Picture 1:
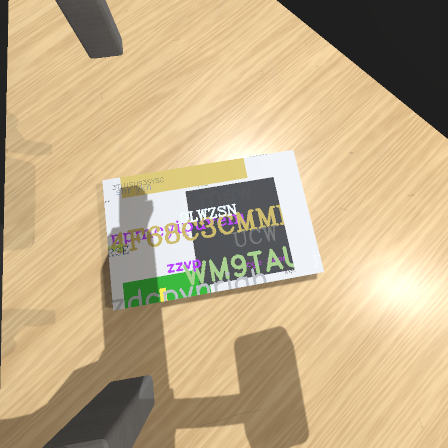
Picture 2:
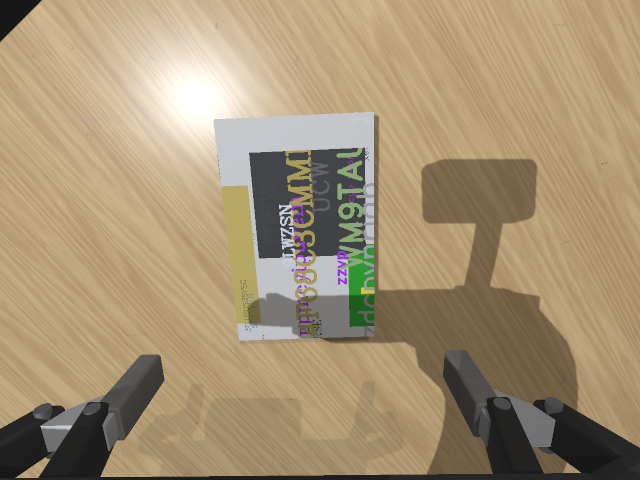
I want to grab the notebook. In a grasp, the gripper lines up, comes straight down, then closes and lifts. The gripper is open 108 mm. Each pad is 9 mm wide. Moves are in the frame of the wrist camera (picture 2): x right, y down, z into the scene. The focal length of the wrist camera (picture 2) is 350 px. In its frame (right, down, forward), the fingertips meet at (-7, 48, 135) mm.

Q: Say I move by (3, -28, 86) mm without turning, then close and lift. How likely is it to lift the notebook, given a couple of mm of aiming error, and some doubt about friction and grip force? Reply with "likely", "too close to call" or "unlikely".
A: unlikely

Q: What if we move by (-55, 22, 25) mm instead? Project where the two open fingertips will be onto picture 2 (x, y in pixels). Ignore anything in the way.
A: (68, 395) and (303, 392)

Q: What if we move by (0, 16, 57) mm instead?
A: (209, 359) and (406, 356)
